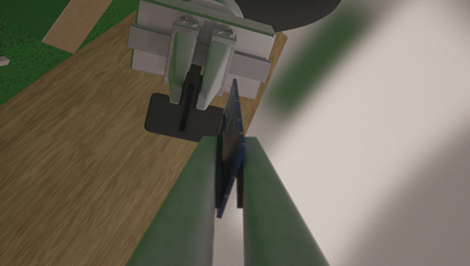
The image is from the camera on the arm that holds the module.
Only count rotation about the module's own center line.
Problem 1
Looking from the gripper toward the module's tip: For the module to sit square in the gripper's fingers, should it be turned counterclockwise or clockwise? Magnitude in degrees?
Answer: 16° counterclockwise
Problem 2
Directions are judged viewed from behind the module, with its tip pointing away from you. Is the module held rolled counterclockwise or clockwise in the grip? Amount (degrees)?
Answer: 16° clockwise
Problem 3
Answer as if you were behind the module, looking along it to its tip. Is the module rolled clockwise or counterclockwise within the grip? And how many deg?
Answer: 16° clockwise
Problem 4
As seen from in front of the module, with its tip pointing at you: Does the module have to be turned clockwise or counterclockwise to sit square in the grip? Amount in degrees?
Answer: 16° clockwise
